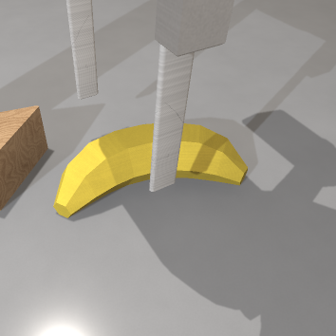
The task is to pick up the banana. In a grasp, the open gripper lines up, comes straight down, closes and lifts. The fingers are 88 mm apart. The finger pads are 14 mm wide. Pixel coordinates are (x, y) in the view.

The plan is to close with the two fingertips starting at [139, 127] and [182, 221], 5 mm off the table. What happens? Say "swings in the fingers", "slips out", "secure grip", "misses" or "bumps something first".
secure grip
